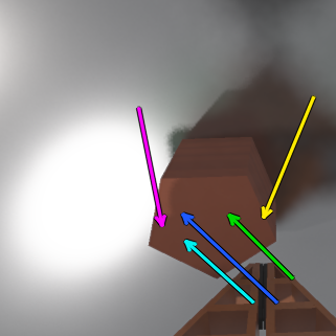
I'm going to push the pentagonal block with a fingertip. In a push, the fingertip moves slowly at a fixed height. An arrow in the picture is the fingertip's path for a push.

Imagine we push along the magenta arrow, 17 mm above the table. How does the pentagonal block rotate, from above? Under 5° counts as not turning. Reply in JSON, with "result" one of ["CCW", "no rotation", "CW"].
{"result": "CCW"}
